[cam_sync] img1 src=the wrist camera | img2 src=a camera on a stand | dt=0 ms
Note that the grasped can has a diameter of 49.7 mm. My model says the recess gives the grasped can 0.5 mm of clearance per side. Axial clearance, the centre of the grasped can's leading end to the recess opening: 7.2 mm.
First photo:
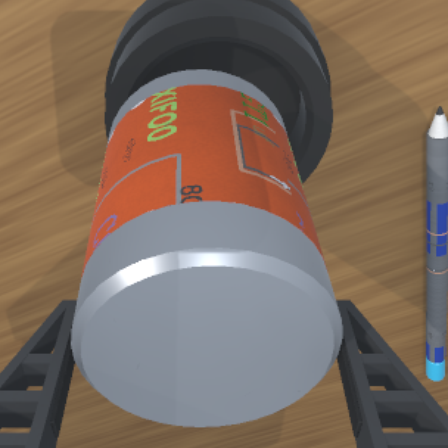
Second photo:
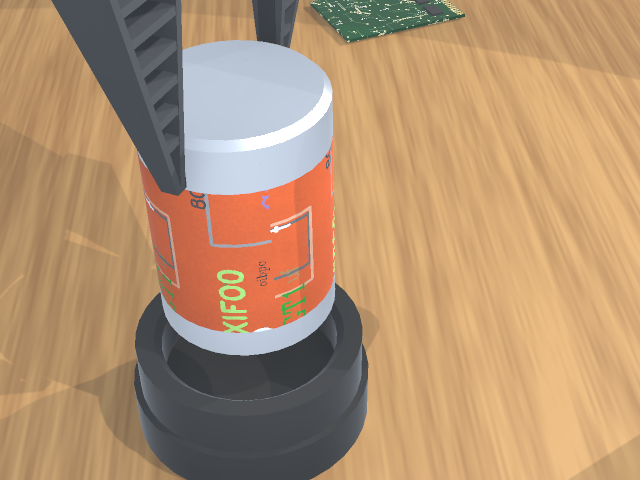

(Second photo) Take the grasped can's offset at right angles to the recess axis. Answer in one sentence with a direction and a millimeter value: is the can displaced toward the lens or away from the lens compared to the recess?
It is displaced 6 mm away from the lens.

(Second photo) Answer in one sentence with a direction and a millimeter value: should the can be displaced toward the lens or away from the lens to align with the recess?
It should be displaced 6 mm toward the lens.

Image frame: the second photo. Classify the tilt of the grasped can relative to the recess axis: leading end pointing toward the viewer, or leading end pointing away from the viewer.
Away

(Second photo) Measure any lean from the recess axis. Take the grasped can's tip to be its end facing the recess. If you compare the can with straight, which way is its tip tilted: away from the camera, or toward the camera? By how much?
Away from the camera, 2 degrees

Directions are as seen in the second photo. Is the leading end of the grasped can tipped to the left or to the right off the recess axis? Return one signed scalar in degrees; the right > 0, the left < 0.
1

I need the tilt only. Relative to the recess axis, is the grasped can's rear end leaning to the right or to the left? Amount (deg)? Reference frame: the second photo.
1° left

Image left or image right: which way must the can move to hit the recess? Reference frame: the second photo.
Image left

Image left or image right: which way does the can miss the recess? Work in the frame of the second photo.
Image right

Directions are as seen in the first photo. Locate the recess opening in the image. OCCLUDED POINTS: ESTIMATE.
(218, 128)

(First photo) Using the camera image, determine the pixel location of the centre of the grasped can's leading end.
(198, 149)

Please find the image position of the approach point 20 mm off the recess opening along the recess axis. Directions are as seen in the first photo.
(219, 167)

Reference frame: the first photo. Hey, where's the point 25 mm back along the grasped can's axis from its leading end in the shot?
(200, 203)

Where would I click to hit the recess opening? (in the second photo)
(249, 330)

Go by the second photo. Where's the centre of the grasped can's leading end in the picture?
(249, 297)

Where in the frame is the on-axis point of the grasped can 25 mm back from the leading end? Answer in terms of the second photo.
(243, 231)

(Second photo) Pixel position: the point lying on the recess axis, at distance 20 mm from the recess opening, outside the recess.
(245, 277)

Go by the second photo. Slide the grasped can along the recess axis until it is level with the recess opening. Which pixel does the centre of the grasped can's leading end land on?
(250, 315)

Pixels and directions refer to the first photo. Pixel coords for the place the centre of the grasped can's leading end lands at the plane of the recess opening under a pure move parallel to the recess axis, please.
(198, 135)
